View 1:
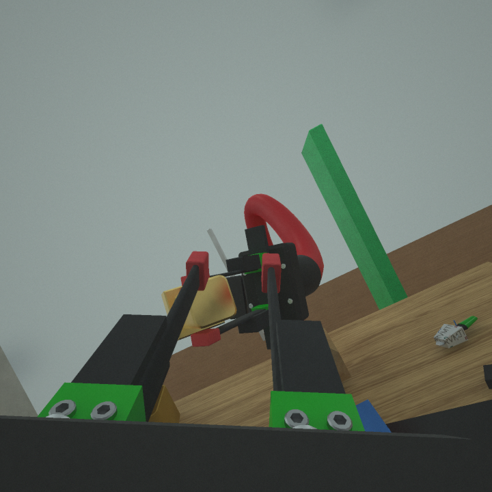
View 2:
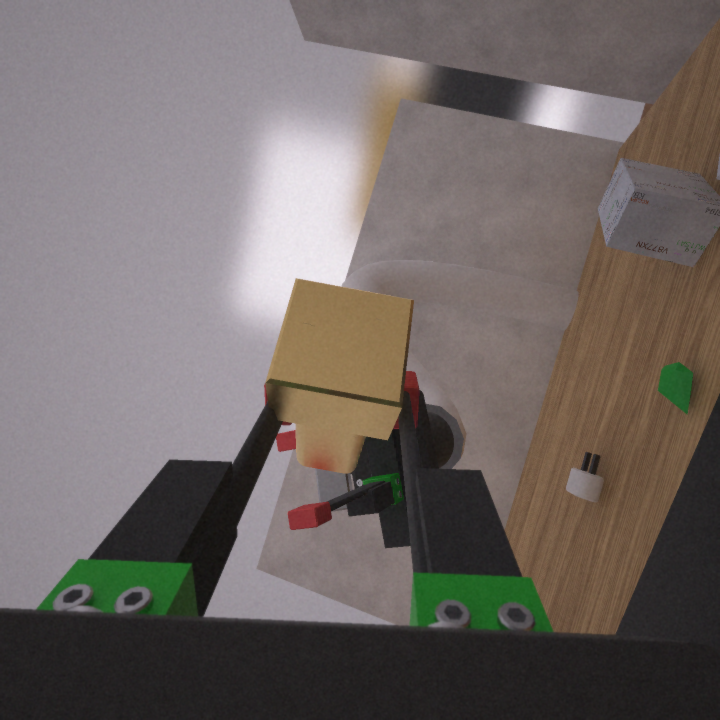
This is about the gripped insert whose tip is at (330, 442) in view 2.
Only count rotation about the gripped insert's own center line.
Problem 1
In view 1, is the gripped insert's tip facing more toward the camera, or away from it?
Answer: Toward
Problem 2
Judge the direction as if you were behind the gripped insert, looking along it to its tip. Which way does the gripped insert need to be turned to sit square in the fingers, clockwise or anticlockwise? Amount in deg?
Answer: Anticlockwise, 6°
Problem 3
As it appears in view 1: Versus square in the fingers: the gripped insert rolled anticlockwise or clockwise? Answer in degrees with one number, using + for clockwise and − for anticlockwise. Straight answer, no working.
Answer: -6
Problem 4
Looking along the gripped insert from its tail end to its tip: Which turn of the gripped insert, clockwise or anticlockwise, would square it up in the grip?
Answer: Anticlockwise
